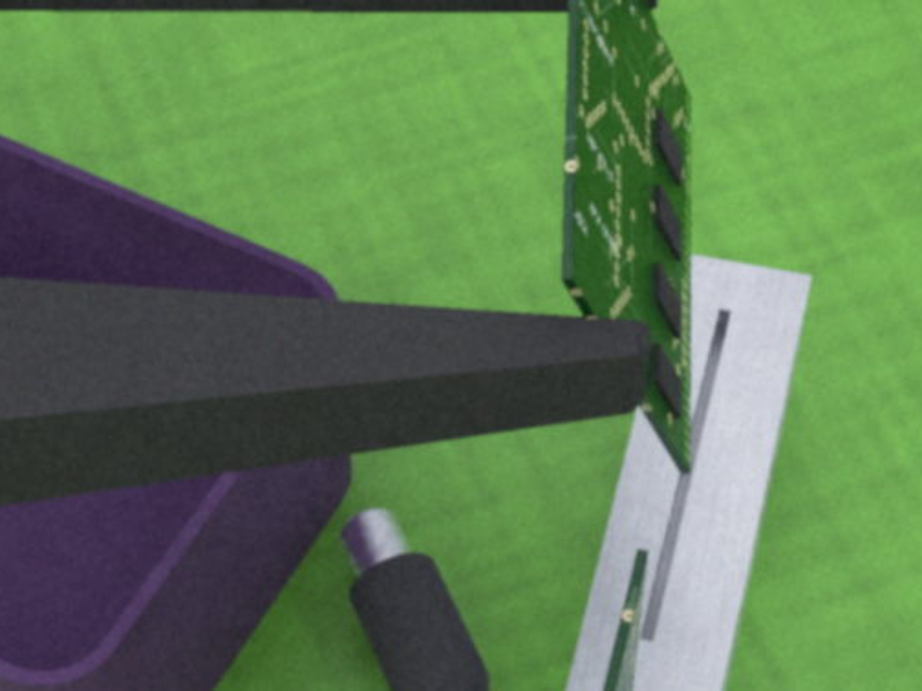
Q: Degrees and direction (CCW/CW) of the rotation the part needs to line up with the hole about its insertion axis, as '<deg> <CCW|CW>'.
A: 10.0 CW
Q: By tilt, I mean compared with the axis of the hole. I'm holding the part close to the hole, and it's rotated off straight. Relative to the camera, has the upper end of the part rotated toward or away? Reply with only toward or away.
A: toward
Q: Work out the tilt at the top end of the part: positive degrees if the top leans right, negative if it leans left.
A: -17.8°
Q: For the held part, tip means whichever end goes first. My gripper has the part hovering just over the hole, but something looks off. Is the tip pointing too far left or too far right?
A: Too far right.
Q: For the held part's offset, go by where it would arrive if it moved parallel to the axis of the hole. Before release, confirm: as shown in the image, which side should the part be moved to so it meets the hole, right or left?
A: Right
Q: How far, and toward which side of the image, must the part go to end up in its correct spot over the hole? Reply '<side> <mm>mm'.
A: right 3.9mm
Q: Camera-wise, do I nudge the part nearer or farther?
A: nearer
